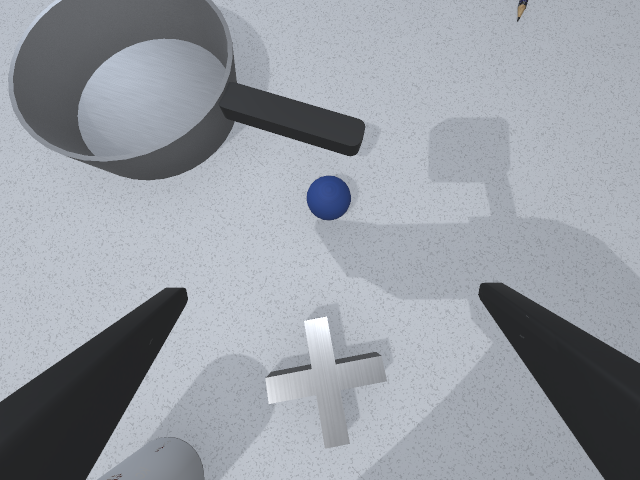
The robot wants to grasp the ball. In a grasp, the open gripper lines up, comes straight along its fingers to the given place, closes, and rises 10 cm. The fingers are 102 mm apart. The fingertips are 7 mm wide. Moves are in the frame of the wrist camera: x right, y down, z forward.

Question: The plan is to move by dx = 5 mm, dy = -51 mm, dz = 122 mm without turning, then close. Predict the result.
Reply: It's held firmly, and lifts cleanly.

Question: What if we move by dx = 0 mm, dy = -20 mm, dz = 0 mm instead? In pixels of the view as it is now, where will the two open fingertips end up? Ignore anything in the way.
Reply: (187, 238) and (479, 232)

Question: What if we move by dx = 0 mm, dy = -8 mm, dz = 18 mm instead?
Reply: (206, 266) and (456, 262)

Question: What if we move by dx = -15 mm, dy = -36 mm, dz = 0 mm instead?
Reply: (145, 191) and (436, 185)

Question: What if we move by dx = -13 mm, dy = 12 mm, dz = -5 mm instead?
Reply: (143, 333) and (448, 329)
